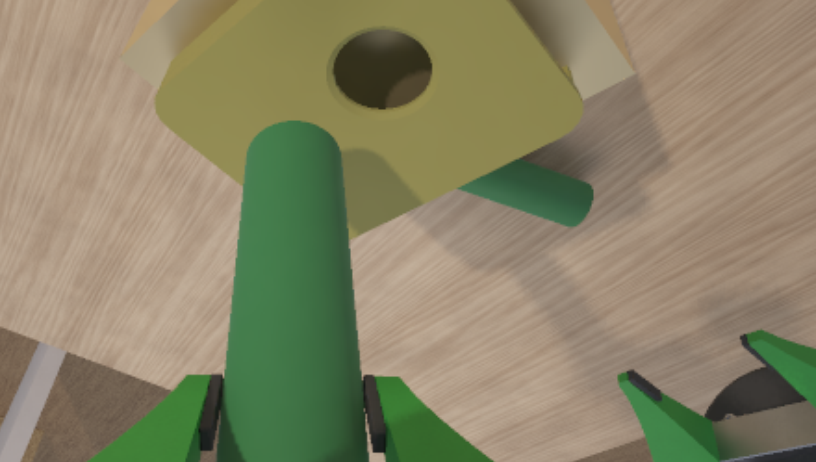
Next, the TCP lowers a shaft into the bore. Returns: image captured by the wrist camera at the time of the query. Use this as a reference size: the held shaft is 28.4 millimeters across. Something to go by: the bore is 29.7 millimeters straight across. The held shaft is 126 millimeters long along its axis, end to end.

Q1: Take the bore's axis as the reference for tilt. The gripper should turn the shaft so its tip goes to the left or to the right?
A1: So the tip goes to the right.

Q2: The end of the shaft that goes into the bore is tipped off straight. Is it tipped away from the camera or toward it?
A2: away

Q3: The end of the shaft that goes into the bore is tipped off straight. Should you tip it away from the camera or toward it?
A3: toward

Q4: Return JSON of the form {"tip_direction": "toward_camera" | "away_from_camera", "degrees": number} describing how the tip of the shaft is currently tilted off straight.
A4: {"tip_direction": "away_from_camera", "degrees": 8}

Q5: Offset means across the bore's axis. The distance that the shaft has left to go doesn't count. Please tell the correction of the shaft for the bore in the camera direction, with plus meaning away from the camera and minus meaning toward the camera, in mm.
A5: -16.2 mm

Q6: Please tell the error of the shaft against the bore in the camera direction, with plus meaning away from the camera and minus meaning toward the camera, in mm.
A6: +16.2 mm

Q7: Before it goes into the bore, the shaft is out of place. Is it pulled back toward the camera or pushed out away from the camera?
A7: Pushed out

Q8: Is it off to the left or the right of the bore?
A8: left

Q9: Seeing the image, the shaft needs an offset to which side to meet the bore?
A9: The right
